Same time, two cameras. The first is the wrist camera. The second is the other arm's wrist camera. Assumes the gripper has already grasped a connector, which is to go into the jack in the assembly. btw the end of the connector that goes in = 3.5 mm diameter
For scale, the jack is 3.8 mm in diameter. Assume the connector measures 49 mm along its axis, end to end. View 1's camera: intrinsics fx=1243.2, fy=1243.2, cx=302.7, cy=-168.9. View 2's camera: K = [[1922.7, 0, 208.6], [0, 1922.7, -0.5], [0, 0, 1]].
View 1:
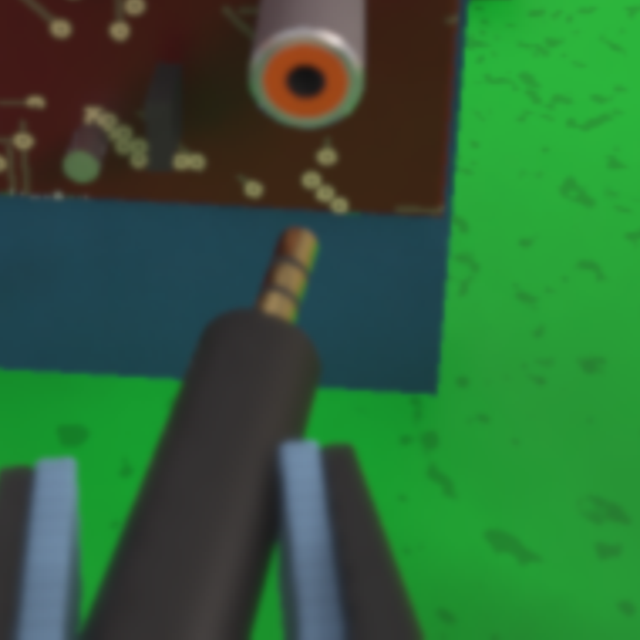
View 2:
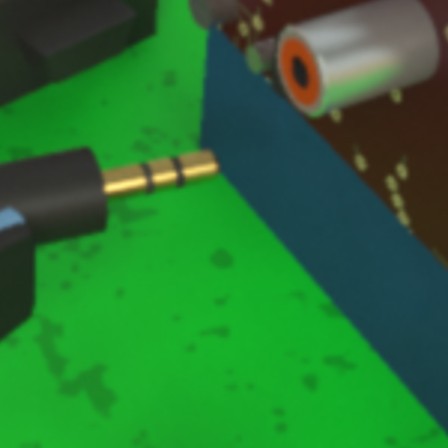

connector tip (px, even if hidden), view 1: x=299, y=240
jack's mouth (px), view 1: x=305, y=81
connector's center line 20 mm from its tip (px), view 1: x=238, y=422
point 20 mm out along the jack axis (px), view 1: x=292, y=224
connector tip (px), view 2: x=214, y=164
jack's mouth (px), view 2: x=300, y=72
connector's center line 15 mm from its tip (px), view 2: x=85, y=191
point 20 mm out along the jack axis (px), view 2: x=140, y=123
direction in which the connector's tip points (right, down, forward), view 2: [0.93, -0.16, 0.33]
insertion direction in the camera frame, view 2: [0.86, -0.25, 0.44]
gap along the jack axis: 10.3 mm
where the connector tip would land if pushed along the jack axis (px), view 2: x=293, y=138
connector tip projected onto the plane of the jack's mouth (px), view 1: x=305, y=167
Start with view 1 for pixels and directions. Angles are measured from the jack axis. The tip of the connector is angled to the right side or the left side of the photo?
It is angled to the right side.
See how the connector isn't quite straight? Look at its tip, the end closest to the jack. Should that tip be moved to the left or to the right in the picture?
Left
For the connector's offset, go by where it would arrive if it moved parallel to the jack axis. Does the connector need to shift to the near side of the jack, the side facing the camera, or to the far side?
near
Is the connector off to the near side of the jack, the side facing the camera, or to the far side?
far
